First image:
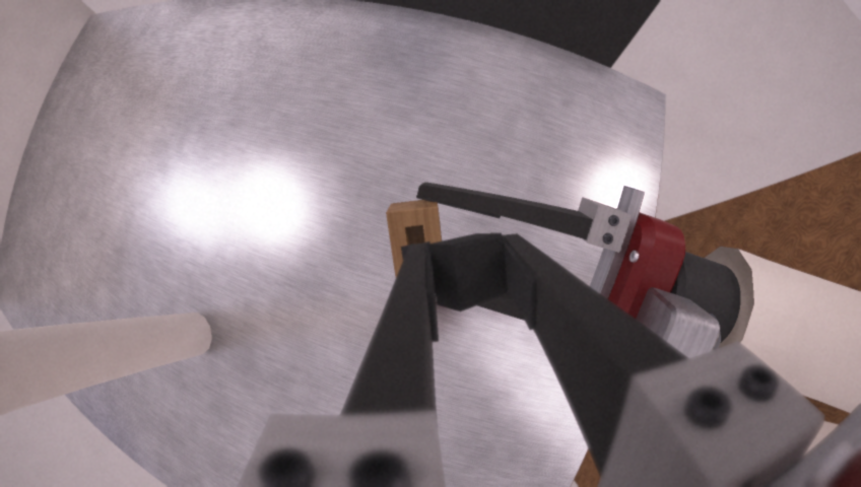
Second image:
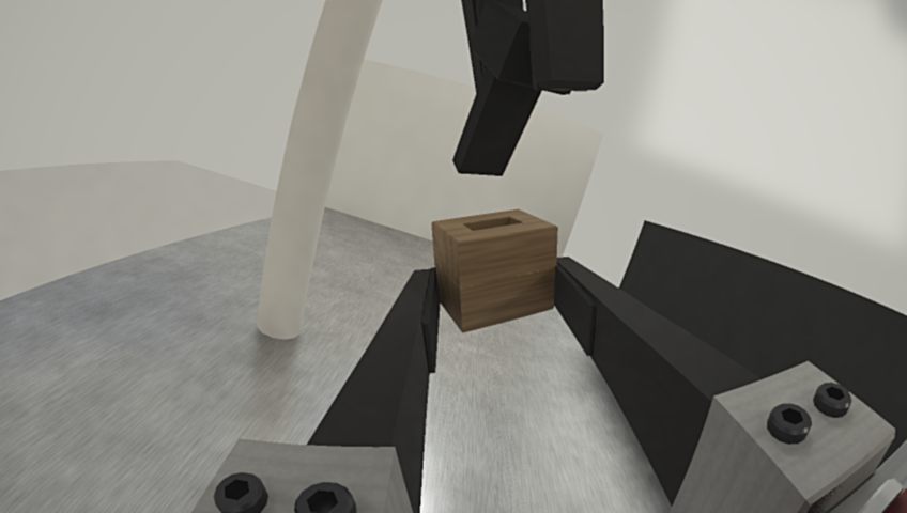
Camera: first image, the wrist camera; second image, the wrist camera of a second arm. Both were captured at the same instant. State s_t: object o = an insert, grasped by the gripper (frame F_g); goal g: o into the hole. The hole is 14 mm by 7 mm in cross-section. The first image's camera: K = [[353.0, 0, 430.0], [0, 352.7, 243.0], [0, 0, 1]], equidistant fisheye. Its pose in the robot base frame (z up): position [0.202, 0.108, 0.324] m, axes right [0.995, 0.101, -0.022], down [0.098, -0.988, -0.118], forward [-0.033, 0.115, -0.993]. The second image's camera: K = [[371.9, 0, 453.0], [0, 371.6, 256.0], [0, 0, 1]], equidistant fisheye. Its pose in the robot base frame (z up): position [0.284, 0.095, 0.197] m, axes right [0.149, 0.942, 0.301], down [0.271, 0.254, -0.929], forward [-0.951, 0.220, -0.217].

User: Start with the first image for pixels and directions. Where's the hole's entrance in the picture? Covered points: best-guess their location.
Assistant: [416, 243]

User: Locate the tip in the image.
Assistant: [409, 262]

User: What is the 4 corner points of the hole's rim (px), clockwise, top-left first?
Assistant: [404, 227], [423, 225], [427, 259], [409, 261]

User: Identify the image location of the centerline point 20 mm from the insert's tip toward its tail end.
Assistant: [441, 266]

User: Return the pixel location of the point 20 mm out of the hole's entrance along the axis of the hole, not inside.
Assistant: [415, 259]

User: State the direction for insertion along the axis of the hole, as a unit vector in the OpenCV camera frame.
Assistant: [-0.02, -0.26, 0.97]

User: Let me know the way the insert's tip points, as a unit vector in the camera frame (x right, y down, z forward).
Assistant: [-0.53, -0.01, 0.85]

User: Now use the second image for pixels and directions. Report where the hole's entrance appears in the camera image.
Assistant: [492, 223]

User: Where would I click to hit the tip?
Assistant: [477, 169]

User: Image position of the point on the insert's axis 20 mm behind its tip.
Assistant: [505, 100]

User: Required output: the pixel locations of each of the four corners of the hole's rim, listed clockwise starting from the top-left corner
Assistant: [462, 223], [510, 216], [522, 222], [473, 230]

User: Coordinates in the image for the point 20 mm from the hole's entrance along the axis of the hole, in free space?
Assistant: [490, 145]

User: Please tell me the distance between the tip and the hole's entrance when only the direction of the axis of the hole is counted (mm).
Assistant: 14.0

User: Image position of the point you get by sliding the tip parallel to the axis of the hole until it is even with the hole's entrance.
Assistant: [479, 222]

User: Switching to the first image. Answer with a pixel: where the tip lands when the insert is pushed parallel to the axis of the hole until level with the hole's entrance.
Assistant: [410, 251]

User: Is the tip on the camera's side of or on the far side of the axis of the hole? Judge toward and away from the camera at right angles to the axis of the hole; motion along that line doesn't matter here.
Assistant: far side

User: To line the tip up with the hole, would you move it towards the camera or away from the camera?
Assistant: towards

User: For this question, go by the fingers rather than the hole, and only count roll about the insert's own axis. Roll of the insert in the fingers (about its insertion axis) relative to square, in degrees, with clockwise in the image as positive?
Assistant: -3°

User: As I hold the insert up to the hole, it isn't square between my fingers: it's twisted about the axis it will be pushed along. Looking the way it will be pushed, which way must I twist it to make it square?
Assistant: Clockwise

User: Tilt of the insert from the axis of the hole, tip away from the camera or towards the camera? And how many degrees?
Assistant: 17° away

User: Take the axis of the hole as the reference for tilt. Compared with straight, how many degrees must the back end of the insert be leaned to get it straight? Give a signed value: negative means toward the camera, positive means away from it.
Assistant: +17°
